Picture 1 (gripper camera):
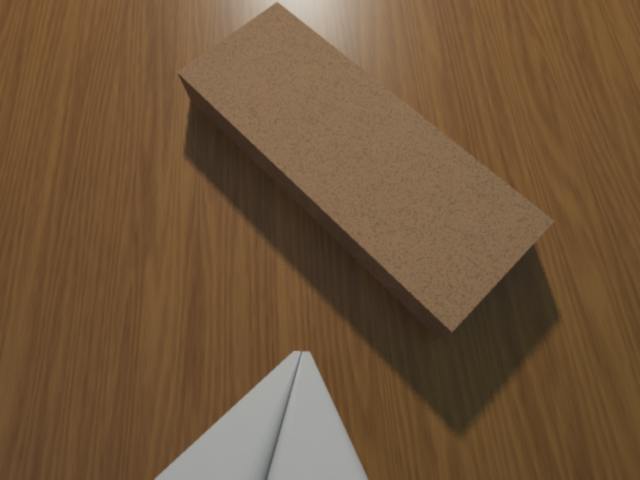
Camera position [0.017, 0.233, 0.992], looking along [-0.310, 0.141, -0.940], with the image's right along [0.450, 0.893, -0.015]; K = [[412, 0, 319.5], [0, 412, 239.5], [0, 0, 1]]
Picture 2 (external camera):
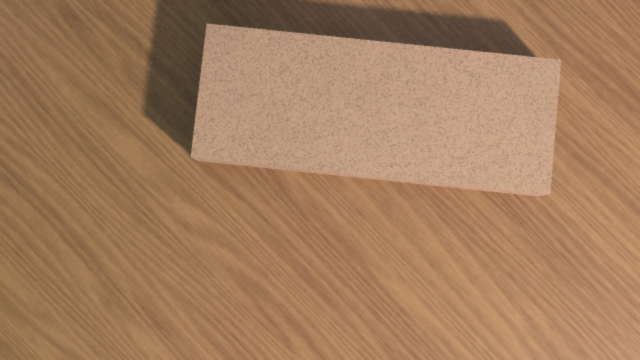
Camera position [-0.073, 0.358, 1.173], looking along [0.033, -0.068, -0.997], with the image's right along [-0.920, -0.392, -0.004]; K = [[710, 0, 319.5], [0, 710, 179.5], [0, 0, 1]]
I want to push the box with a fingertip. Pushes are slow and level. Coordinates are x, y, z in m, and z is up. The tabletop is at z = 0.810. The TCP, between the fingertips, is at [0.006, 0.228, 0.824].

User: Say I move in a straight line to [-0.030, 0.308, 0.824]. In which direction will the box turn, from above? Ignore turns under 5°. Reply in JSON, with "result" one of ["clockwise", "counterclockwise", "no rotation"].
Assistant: {"result": "counterclockwise"}
